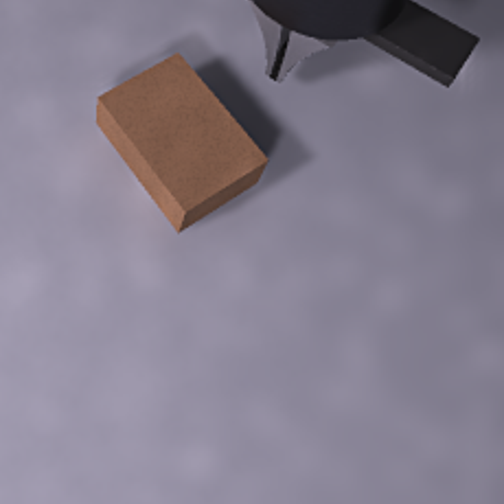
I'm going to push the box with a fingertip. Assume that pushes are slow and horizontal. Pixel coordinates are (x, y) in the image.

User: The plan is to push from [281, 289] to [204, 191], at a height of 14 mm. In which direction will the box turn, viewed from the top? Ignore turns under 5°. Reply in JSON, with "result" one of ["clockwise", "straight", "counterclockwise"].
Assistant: {"result": "straight"}
